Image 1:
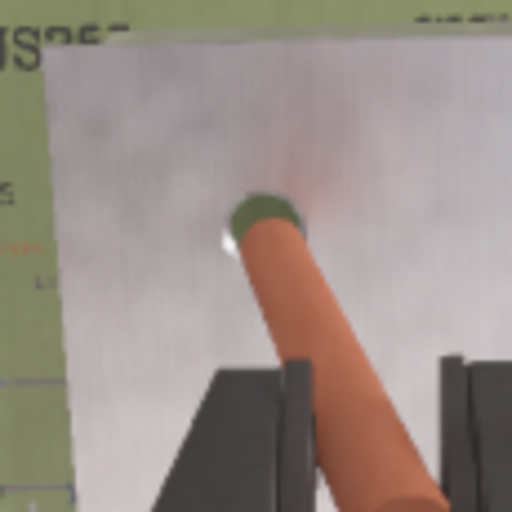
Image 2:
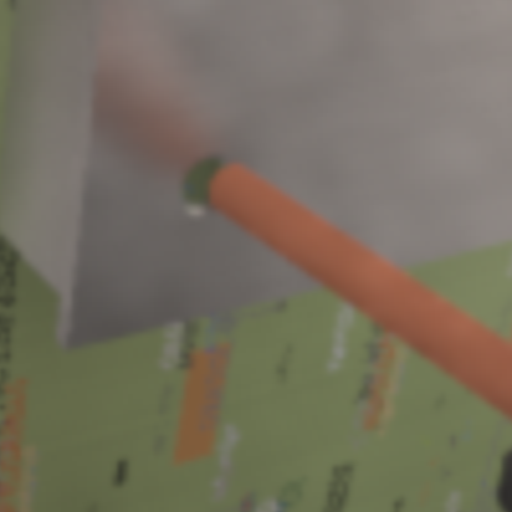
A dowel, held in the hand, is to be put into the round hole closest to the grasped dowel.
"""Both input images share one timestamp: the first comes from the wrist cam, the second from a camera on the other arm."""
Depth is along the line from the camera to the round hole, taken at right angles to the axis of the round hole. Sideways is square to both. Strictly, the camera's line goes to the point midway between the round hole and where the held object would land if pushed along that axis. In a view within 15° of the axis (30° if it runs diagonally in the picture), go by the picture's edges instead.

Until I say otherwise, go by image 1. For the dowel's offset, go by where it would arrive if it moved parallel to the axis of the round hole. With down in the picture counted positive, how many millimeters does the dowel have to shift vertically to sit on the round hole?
-1.1 mm

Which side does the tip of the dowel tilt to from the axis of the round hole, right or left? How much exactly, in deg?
Left, 8°

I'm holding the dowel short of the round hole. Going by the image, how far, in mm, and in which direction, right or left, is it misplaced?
0.8 mm, right

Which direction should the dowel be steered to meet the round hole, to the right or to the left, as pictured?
It should be steered to the left.

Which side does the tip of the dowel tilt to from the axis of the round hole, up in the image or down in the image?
Down
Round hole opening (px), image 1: [265, 230]
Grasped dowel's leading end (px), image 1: [273, 251]
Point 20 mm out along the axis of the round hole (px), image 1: [253, 295]
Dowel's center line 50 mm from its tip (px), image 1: [348, 416]
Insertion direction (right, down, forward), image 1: [0.00, -0.33, 0.94]
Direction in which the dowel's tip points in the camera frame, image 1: [-0.14, -0.28, 0.95]
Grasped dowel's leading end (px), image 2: [230, 188]
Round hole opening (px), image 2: [208, 185]
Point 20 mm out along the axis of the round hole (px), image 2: [311, 274]
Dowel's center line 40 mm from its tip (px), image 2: [450, 339]
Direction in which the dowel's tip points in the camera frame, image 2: [-0.44, -0.36, 0.82]
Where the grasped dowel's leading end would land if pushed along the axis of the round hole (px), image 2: [217, 177]
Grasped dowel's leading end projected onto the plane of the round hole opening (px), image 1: [274, 243]

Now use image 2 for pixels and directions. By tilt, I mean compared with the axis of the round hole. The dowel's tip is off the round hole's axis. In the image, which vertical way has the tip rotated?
Down

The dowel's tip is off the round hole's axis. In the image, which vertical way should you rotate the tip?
Up

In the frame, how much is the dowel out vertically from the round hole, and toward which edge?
1.3 mm, toward the top edge

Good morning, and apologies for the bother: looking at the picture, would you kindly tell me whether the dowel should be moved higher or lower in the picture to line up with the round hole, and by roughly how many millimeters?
Lower, by 1.3 mm
